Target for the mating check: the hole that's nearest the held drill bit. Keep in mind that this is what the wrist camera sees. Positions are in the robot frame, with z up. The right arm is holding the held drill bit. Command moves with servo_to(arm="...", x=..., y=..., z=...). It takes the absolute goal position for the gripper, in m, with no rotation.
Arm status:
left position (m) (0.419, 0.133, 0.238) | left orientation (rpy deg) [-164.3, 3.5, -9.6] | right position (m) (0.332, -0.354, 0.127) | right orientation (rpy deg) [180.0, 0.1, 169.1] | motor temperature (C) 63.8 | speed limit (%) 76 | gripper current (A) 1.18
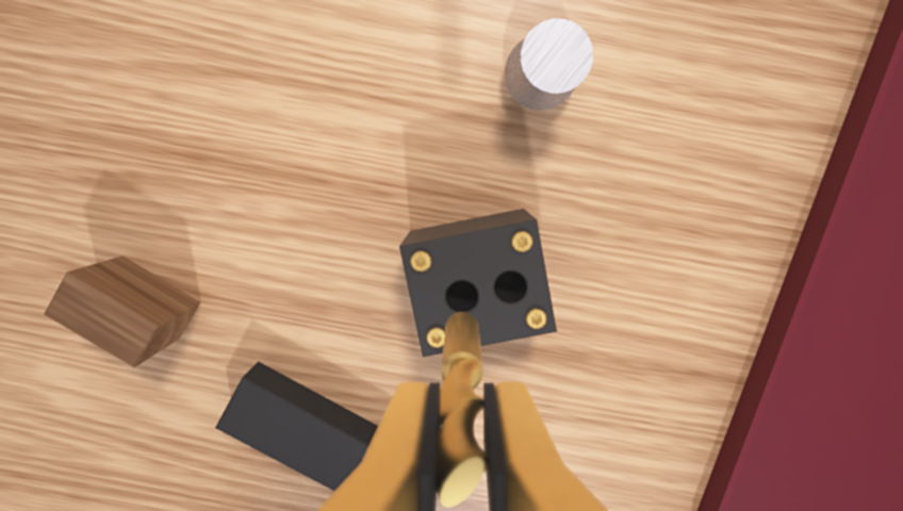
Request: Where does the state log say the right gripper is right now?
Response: (0.332, -0.354, 0.127)
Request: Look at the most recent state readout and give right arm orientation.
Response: [180.0, 0.1, 169.1]
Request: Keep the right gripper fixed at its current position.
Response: servo_to(arm="right", x=0.332, y=-0.354, z=0.127)
